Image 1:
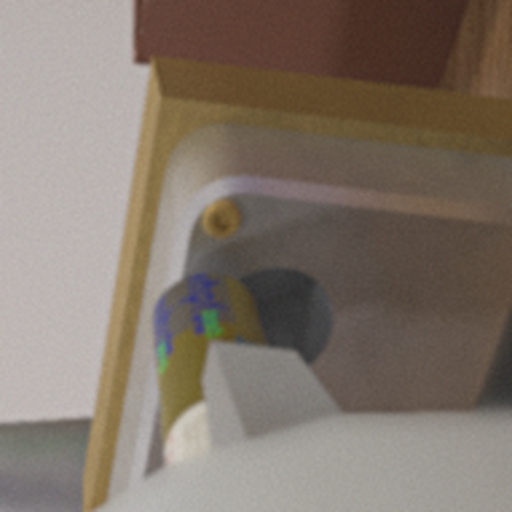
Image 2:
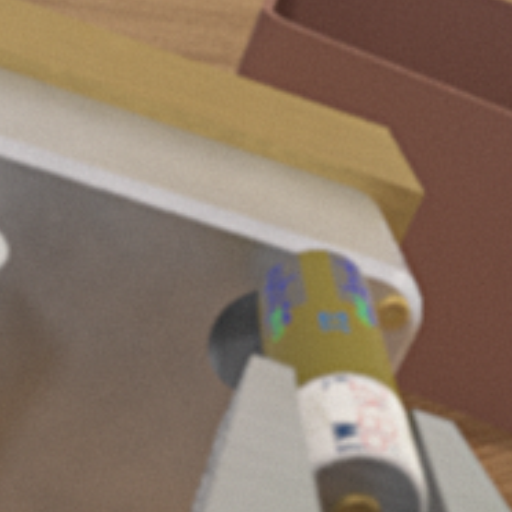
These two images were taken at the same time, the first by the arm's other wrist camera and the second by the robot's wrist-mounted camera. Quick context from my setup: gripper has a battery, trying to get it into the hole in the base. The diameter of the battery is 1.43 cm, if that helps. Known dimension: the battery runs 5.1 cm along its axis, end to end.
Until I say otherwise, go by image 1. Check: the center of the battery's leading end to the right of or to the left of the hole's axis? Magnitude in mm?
8.7 mm left
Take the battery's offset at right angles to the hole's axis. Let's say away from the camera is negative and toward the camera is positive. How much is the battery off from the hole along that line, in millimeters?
+5.7 mm
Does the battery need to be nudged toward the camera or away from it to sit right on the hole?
Away from it
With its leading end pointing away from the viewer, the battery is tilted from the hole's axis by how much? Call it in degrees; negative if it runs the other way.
-3
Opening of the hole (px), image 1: (272, 325)
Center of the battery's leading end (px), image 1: (204, 321)
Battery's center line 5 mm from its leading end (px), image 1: (207, 337)
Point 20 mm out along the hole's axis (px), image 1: (291, 384)
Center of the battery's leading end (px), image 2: (312, 299)
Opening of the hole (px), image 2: (267, 344)
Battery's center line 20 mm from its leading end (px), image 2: (327, 370)
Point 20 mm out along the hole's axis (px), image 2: (284, 416)
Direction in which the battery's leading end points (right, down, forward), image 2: [0.06, -0.56, 0.82]
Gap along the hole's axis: 5.6 mm
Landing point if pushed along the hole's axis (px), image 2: (307, 281)
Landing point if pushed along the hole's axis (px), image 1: (201, 306)
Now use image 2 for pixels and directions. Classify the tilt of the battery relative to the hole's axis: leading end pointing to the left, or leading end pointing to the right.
Right
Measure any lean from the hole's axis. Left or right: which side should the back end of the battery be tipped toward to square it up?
Right
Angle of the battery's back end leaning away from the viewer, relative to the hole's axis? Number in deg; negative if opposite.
-1
